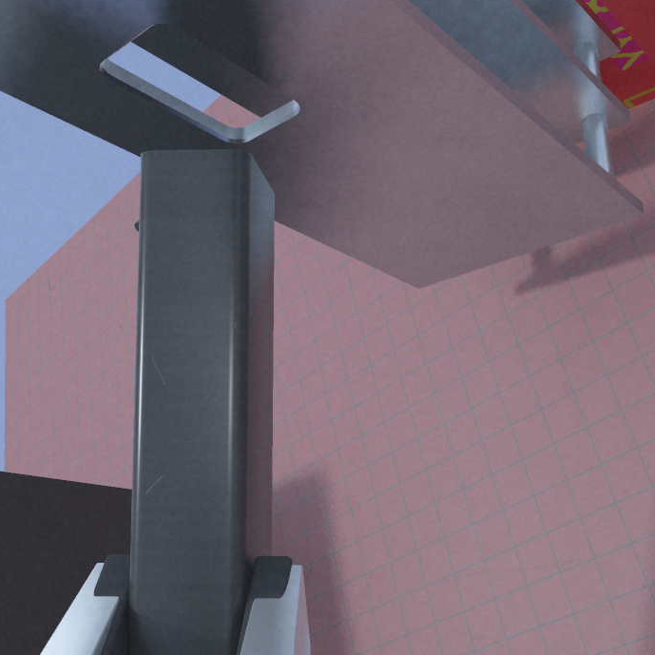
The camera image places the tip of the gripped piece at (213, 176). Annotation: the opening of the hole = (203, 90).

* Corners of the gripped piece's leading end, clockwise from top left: (136, 150), (248, 148), (276, 197), (185, 198)
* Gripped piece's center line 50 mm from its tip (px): (208, 511)
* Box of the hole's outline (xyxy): [96, 20, 303, 145]
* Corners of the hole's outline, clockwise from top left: (96, 70), (162, 20), (303, 108), (236, 145)
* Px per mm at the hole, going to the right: 6.8
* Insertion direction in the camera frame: [-0.01, -0.93, 0.36]
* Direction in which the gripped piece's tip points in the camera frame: [-0.01, -0.99, 0.11]
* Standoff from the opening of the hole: 11 mm
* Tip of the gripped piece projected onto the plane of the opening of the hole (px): (217, 113)
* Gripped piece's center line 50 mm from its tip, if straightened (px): (191, 510)
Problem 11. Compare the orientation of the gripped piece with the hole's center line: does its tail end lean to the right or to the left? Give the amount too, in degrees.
Right, 3°
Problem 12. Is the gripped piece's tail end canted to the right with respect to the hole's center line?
Yes
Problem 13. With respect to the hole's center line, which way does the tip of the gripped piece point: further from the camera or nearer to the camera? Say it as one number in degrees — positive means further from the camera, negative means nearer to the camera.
-14
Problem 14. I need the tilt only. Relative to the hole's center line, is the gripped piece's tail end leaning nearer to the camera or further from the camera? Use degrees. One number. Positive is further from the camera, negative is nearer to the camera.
14
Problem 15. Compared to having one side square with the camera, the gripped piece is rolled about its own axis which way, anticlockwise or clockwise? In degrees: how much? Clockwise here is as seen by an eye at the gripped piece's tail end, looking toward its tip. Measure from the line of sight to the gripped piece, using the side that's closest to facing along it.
Anticlockwise, 13°
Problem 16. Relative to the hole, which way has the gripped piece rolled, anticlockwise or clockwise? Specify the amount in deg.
Clockwise, 38°
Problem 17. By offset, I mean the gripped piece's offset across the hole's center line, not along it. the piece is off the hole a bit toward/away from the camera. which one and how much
away, 6 mm
